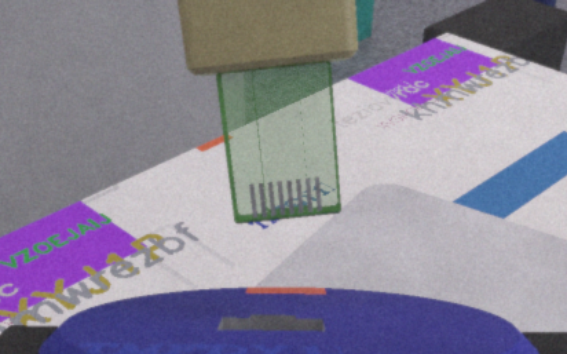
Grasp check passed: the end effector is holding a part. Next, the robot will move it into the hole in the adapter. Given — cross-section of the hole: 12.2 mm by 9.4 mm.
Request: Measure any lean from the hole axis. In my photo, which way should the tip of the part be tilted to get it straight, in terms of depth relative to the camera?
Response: Toward the camera
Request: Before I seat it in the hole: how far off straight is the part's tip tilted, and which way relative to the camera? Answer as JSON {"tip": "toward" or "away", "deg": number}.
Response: {"tip": "away", "deg": 5}
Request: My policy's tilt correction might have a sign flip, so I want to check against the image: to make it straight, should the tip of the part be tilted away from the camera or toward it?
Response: The tip should be tilted toward the camera.
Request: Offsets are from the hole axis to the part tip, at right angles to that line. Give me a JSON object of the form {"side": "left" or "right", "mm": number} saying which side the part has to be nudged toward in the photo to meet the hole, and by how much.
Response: {"side": "left", "mm": 1.7}
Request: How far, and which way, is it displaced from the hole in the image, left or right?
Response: 1.7 mm right
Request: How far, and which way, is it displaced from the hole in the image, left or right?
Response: 1.7 mm right
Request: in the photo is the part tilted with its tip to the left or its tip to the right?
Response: right
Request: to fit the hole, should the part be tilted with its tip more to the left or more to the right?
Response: left
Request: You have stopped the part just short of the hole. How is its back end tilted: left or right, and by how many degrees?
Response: Left, 7°
